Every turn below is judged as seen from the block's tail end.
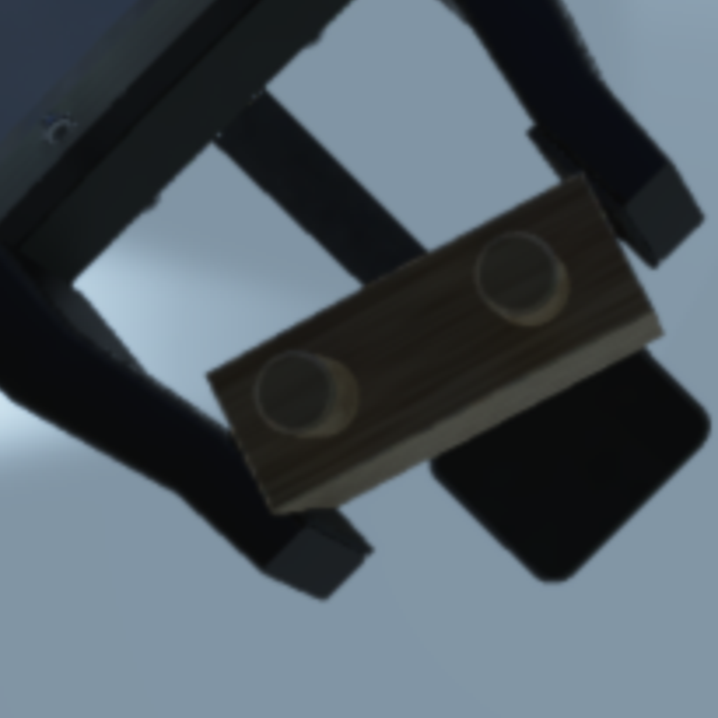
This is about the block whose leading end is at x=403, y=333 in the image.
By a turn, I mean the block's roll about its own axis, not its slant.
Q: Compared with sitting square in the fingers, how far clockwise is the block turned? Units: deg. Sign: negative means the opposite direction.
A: -18
